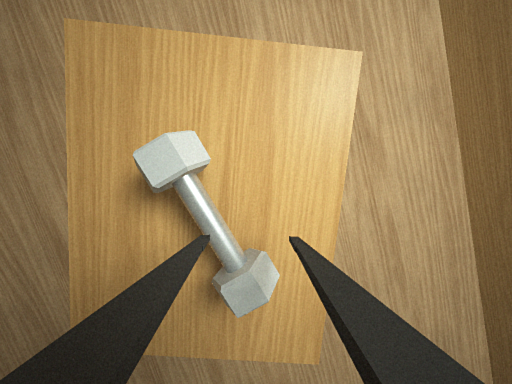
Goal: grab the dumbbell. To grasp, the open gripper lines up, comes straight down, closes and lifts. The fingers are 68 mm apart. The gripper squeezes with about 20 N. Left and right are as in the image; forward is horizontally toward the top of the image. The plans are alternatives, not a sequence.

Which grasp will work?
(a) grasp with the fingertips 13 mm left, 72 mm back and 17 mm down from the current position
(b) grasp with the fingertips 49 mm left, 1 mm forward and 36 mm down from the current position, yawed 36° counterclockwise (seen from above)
(b)

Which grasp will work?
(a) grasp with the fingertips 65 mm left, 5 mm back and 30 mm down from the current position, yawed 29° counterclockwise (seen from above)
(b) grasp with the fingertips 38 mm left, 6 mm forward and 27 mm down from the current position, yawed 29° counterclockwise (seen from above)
(b)

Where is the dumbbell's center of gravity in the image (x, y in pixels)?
(211, 222)

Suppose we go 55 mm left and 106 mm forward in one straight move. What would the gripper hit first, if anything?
The dumbbell

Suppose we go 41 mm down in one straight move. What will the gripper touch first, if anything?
The dumbbell

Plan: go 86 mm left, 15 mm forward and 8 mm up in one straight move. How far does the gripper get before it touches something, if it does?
All the way

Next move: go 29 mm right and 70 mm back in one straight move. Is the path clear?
No.
